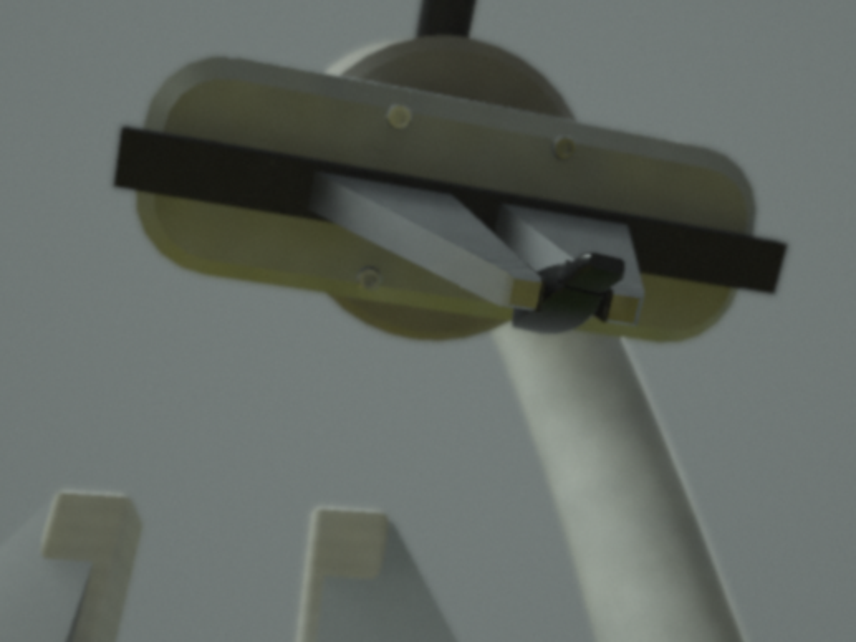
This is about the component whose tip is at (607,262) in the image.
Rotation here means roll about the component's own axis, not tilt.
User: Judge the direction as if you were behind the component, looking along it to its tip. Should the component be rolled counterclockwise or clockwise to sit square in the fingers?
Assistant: Clockwise

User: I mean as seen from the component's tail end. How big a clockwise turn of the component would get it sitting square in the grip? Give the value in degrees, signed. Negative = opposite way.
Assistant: 4.0

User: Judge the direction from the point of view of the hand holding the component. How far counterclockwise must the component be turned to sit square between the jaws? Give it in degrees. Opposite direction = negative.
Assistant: -4.0
